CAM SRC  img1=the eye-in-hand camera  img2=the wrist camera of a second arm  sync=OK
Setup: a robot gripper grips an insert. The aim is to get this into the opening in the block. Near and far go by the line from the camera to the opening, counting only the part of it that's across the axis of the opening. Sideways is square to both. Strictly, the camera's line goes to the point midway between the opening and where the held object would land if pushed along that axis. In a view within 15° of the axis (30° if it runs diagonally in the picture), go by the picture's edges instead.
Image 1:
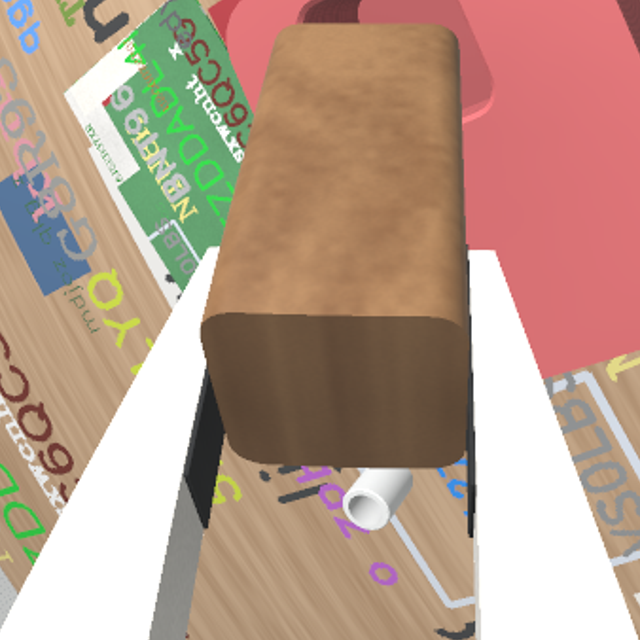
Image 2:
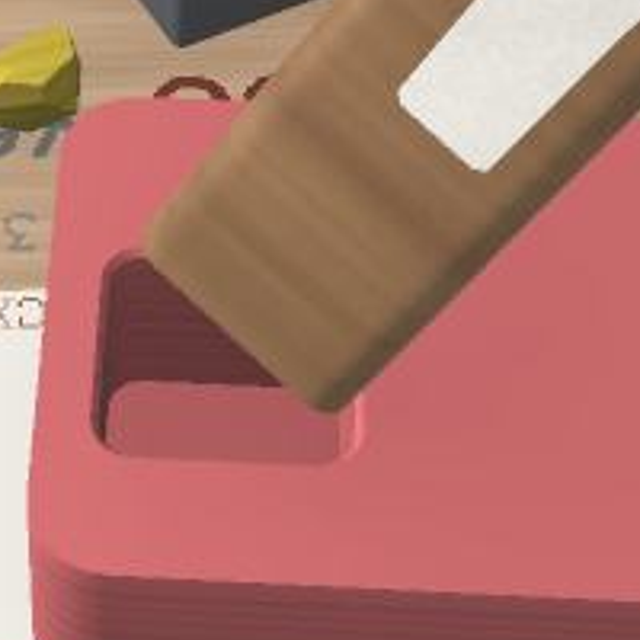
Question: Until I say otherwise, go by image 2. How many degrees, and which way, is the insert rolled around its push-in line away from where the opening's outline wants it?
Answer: 29° clockwise.
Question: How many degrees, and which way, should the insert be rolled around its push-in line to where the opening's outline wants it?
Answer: 29° counterclockwise.
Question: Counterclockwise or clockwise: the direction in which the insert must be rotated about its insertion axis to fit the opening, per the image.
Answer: counterclockwise
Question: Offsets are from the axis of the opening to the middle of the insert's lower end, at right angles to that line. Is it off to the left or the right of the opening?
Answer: right
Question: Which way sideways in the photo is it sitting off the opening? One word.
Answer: right
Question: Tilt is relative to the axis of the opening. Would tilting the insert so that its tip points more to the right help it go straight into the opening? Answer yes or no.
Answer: yes
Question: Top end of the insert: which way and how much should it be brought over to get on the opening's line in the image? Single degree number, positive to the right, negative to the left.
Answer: -30°
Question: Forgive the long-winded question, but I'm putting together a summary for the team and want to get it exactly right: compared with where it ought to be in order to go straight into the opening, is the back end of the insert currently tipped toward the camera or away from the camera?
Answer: Away
